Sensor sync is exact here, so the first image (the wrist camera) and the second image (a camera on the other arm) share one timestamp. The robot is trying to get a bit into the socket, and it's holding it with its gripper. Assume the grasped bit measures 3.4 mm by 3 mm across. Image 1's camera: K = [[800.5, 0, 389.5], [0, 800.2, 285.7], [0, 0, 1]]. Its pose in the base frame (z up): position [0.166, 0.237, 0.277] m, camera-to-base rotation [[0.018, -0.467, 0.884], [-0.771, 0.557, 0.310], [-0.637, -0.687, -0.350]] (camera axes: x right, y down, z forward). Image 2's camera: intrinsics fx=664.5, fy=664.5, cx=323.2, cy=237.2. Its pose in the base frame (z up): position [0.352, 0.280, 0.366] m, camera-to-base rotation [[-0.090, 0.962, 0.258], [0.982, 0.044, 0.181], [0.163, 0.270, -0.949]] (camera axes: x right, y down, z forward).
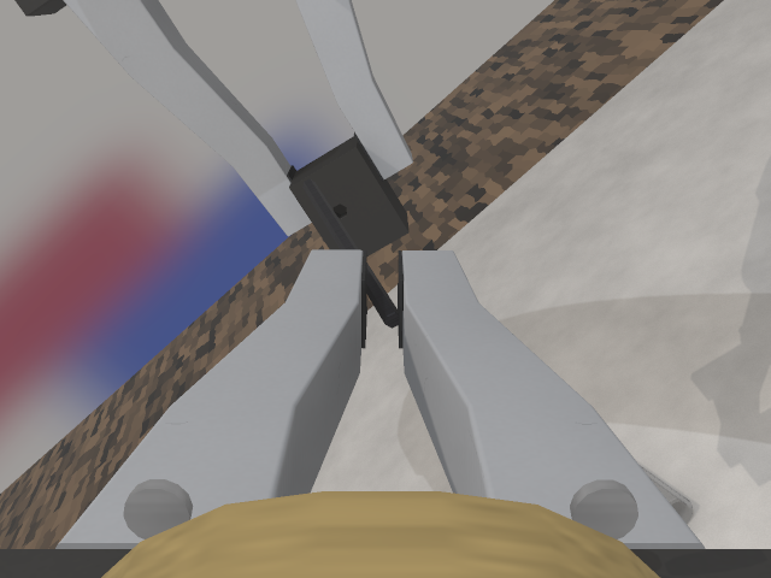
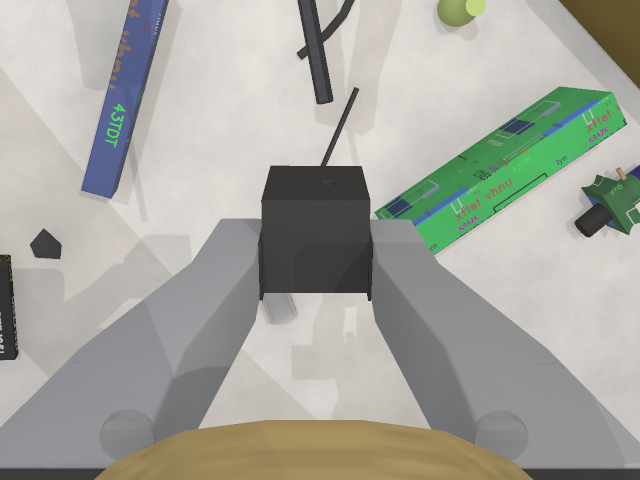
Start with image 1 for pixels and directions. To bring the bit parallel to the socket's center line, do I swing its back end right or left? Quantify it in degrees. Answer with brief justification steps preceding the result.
Tip at (308, 184)
50 mm back along its center line: (359, 265)
If it were straight, that would be at (287, 245)
The difference has a component of 70.5 px right
At about 4.96 px/mm, that's 70.5 / 4.96 = 14.2 mm
Its back end leans asin(14.2 / 50) = 16° that way, so its tip points left
Answer: 16° left
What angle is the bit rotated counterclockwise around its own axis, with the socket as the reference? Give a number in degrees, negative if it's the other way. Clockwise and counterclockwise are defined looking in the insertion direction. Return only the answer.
-10
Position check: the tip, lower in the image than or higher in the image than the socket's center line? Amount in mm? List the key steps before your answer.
Tip at (308, 184), socket at (340, 211)
Gap along the axis ≈ 19.9 mm
Pushed straight in, it lands at (315, 167)
Its miss has a component of 44.0 px up in the image
Scale that way ≈ 3.44 px/mm
Offset = 44.0 / 3.44 = 12.8 mm
Answer: 12.8 mm higher
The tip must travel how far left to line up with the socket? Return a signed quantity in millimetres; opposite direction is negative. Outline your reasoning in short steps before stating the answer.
Tip at (308, 184), socket at (340, 211)
Gap along the axis ≈ 19.9 mm
Pushed straight in, it lands at (315, 167)
Its miss has a component of 23.7 px left
Scale that way ≈ 3.53 px/mm
Offset = 23.7 / 3.53 = 6.7 mm
Answer: -6.7
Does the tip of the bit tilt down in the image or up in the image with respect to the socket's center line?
Up
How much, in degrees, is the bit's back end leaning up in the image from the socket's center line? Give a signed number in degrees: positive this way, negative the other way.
-6
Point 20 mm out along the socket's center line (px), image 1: (336, 232)
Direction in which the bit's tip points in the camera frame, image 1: [-0.29, -0.44, 0.85]
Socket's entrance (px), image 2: (327, 182)
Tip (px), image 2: (325, 103)
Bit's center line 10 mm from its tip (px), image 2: (315, 51)
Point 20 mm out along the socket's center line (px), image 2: (328, 92)
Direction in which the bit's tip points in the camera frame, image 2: [0.19, 0.98, 0.11]
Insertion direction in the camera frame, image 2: [-0.01, 0.94, 0.34]
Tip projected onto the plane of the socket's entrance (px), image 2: (324, 201)
